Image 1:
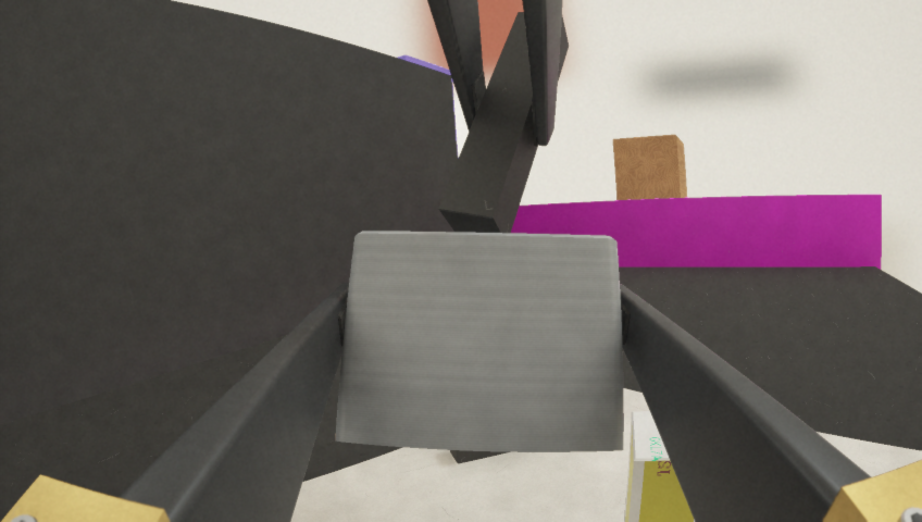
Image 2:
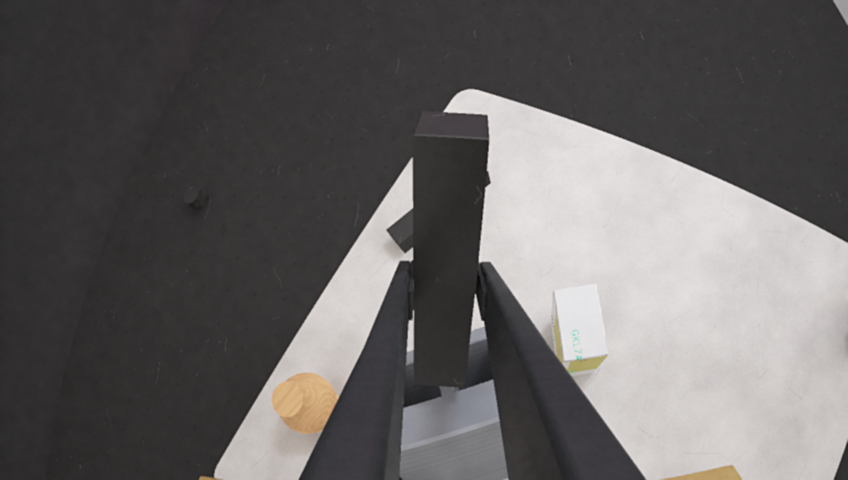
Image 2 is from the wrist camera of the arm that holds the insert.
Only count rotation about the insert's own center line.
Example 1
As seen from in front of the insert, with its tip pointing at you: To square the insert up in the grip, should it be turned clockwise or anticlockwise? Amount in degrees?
clockwise, 5 deg

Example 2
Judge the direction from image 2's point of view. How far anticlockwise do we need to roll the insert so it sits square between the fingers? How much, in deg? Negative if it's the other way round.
5
